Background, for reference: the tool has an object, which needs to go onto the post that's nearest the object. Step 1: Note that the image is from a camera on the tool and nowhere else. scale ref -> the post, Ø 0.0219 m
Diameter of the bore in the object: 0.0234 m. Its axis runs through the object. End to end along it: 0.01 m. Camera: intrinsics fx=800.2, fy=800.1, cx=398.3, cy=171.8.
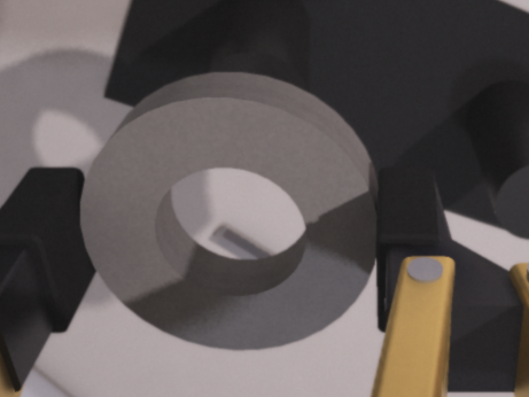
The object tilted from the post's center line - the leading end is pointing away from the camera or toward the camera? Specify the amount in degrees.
Away, 4 degrees

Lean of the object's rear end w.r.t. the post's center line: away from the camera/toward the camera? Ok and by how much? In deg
Toward, 4 degrees

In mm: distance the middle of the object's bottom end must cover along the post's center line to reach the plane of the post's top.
35.0 mm

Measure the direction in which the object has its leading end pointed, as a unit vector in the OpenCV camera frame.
[-0.01, -0.46, 0.89]

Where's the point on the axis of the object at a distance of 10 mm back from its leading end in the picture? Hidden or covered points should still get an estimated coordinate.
[231, 233]

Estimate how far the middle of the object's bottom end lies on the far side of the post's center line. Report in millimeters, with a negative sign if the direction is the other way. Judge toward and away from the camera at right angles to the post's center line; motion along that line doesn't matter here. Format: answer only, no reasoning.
+0.4

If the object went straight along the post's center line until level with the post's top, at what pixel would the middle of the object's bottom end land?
[254, 103]

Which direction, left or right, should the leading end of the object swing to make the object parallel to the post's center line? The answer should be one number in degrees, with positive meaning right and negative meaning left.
-6

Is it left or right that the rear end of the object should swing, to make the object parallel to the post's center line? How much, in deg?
Right, 6 degrees

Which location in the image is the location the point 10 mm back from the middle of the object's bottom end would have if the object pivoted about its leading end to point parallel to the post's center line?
[237, 237]

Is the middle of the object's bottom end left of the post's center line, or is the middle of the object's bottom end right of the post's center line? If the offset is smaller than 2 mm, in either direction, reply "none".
none

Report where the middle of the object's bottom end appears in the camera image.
[242, 201]

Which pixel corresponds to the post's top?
[254, 101]

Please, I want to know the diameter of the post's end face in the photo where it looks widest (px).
110 px

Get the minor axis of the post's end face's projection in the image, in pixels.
95 px
